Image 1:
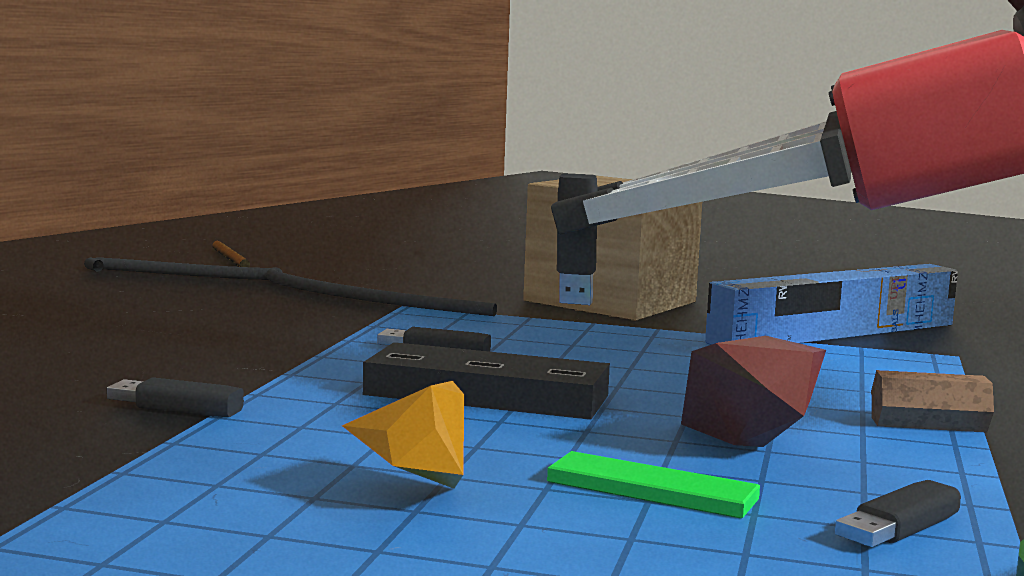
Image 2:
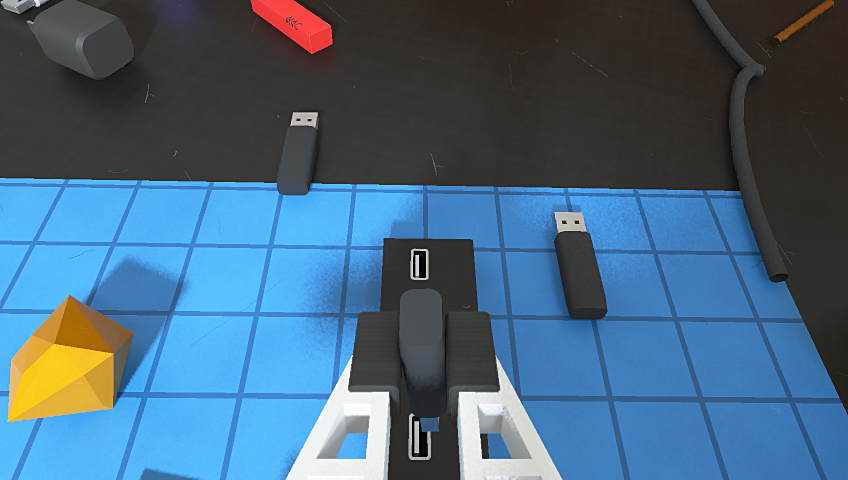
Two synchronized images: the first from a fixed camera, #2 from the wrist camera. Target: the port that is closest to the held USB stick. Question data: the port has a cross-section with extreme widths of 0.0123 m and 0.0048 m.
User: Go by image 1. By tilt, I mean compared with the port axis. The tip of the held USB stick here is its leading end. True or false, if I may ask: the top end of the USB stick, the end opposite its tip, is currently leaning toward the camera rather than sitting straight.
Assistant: True
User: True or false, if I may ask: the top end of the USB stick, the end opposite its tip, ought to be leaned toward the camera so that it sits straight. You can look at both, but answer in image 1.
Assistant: False
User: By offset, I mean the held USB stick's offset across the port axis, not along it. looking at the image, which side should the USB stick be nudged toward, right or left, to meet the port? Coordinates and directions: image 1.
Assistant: left
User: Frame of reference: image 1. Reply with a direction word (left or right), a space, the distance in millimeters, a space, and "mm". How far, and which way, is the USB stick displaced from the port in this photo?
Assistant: right 2.2 mm
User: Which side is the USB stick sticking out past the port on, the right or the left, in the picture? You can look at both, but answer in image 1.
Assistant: right
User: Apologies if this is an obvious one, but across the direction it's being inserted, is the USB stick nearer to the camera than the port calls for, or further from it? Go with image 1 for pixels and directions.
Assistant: further
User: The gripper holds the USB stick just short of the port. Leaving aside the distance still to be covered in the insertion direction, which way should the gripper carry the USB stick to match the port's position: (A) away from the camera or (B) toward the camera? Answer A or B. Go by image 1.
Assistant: B
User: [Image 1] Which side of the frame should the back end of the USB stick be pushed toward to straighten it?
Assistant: Right
